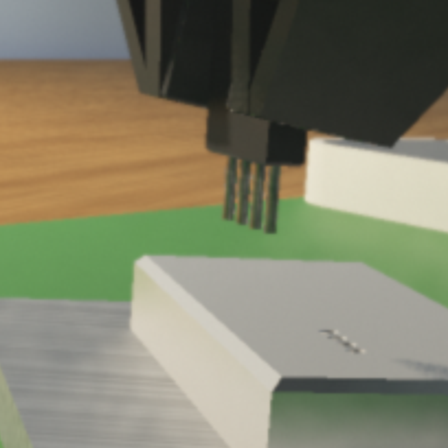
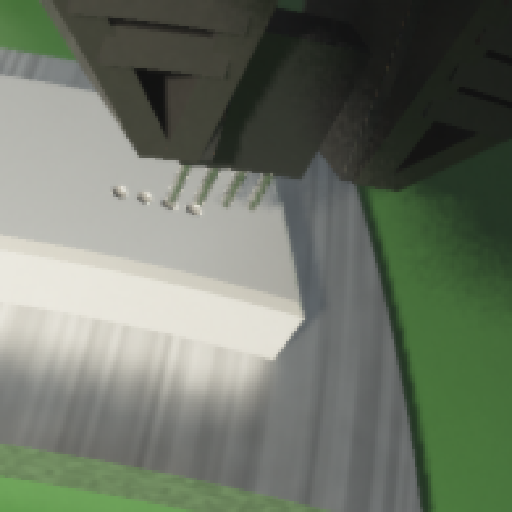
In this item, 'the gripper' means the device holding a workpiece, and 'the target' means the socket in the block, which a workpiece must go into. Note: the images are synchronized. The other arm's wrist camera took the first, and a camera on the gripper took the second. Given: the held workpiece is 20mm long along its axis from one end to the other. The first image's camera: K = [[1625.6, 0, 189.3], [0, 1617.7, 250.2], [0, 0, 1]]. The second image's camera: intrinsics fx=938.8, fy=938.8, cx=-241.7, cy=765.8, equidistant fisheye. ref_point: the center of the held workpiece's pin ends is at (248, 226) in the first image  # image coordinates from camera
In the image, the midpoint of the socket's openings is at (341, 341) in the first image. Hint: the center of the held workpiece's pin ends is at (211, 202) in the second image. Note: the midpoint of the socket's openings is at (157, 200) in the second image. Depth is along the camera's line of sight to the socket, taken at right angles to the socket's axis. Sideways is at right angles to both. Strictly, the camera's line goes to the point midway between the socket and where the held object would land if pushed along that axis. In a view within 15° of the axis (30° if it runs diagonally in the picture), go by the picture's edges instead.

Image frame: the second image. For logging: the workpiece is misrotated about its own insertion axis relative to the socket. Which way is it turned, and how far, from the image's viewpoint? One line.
counterclockwise 13 degrees
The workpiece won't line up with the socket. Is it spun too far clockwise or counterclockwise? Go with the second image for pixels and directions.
It's spun 13° too far counterclockwise.
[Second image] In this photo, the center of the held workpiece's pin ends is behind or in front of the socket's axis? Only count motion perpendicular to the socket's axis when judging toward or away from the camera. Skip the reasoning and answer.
In front
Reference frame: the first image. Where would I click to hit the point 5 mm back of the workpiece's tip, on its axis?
(252, 166)
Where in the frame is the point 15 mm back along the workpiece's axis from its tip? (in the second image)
(274, 74)
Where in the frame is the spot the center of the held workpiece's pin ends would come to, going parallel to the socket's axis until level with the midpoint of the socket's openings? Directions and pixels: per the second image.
(177, 271)
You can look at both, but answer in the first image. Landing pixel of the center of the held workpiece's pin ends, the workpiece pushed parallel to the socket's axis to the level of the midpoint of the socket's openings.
(239, 341)
